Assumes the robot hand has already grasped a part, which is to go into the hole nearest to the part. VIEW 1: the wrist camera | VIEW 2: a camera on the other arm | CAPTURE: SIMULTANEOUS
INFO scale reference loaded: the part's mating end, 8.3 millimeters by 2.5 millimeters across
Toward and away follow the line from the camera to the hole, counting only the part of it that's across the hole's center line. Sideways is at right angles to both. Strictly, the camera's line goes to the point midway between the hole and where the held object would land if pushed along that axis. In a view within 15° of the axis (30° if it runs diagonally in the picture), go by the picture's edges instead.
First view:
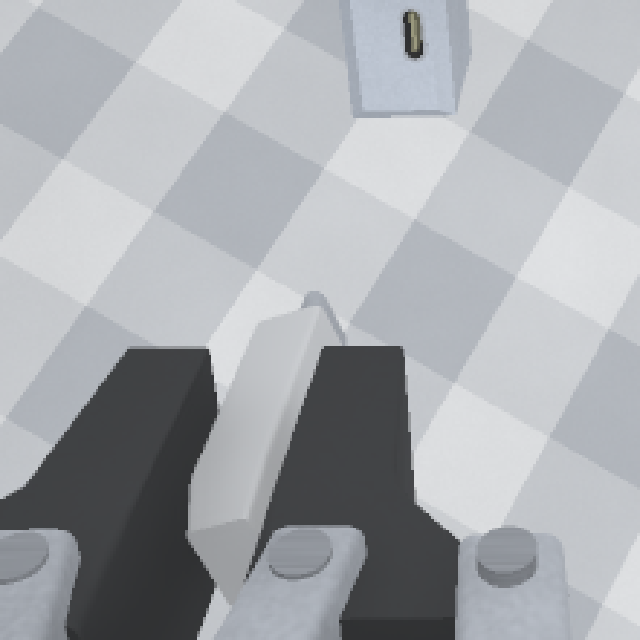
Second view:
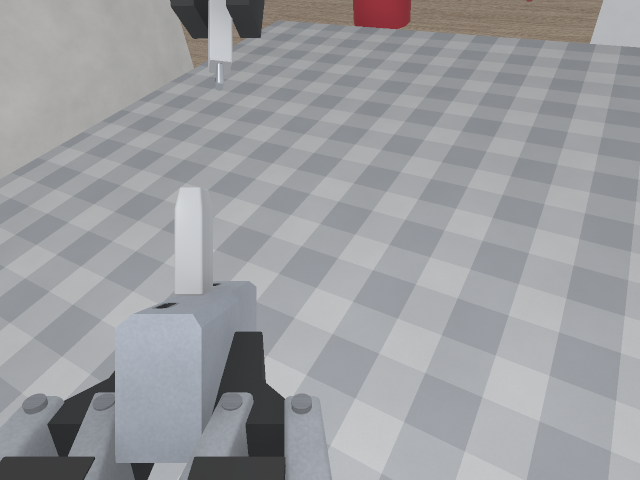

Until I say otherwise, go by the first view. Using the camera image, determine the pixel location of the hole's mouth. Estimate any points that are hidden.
x=413, y=34
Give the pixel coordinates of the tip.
x=326, y=318
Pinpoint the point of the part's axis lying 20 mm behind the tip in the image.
x=284, y=435
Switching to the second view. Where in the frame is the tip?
x=219, y=87
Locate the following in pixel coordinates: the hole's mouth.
x=214, y=284
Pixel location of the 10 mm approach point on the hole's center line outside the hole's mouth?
x=214, y=255
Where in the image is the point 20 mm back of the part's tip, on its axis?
x=219, y=31
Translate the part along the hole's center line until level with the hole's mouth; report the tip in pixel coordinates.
x=220, y=282
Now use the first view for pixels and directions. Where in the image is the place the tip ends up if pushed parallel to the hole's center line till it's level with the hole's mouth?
x=413, y=70
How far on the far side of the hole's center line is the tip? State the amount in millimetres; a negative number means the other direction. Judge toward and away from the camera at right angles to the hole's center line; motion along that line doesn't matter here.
6.1
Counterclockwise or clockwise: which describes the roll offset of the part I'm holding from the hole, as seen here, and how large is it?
Counterclockwise, 17°.
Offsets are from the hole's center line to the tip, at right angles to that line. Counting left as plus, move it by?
2.1 mm
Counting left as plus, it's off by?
-2.1 mm
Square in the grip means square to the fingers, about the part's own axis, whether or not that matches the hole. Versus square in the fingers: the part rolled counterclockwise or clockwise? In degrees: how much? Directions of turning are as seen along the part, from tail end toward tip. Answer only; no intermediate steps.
19° counterclockwise
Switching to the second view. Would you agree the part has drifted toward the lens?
No
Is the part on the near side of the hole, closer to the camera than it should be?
No
